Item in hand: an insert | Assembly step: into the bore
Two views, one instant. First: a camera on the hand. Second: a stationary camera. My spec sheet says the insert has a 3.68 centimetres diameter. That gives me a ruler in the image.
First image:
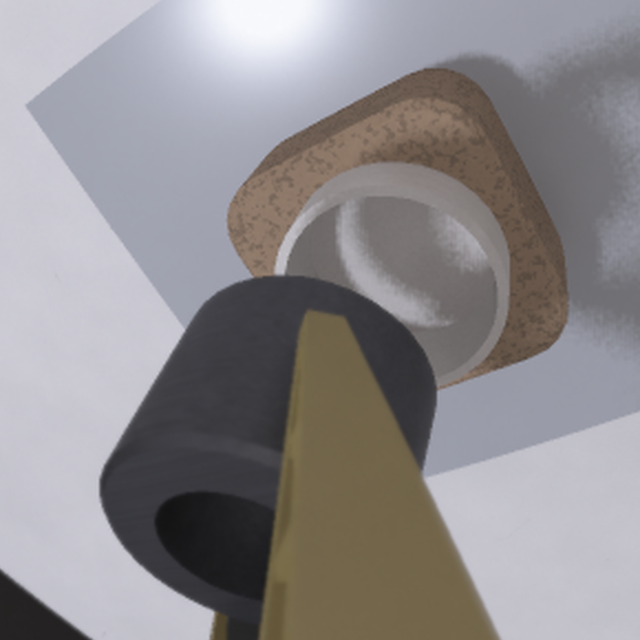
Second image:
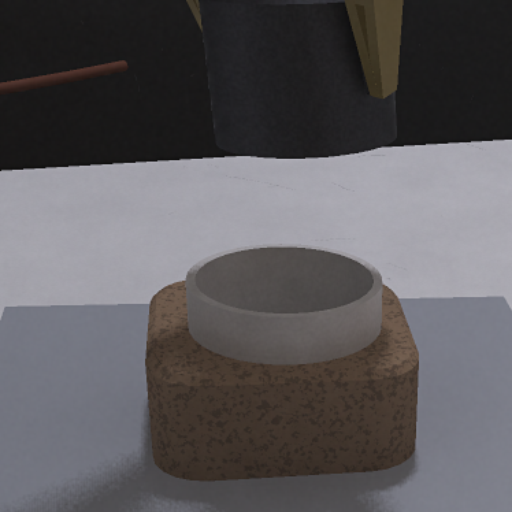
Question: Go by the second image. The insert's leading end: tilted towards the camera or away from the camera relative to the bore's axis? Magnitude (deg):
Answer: Towards, 3.4°
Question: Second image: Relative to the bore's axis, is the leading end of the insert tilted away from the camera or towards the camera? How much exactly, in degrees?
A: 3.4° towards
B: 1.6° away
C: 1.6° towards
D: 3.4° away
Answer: A
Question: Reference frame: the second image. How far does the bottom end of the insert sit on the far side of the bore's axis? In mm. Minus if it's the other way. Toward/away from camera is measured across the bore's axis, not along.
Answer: 5
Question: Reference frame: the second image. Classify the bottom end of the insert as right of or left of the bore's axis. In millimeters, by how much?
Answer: Right, 5 mm
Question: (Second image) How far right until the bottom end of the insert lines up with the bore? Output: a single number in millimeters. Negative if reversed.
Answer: -5
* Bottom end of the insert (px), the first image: (306, 383)
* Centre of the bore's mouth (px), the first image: (389, 296)
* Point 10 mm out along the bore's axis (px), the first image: (379, 327)
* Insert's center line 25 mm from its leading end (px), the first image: (251, 523)
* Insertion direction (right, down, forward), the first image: [0.27, -0.53, 0.80]
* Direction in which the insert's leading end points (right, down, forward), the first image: [0.28, -0.60, 0.74]
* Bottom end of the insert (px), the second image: (307, 137)
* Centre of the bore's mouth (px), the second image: (285, 278)
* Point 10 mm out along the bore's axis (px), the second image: (284, 233)
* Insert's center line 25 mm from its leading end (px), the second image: (296, 10)
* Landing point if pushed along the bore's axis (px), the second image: (308, 268)
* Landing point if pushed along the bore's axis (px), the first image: (348, 282)
